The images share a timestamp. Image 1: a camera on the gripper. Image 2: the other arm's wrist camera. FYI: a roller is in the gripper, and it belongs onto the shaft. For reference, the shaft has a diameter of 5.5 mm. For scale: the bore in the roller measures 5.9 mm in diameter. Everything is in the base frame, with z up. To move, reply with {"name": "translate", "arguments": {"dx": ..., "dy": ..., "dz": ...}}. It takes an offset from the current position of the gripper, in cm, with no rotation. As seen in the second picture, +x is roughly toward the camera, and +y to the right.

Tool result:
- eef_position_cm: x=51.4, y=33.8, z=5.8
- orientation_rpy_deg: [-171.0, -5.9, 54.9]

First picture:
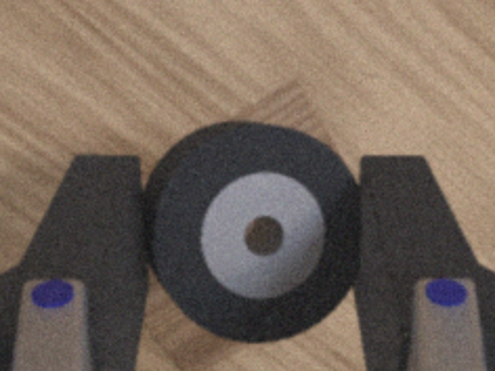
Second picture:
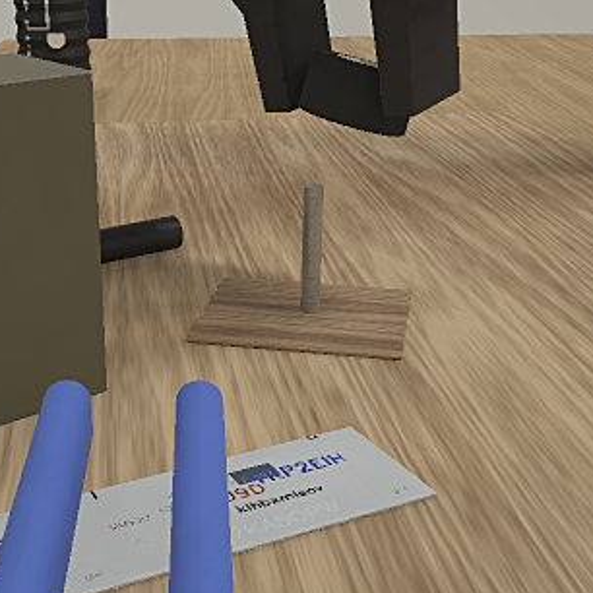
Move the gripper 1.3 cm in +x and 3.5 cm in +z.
{"name": "translate", "arguments": {"dx": 1.3, "dy": 0.0, "dz": 3.5}}
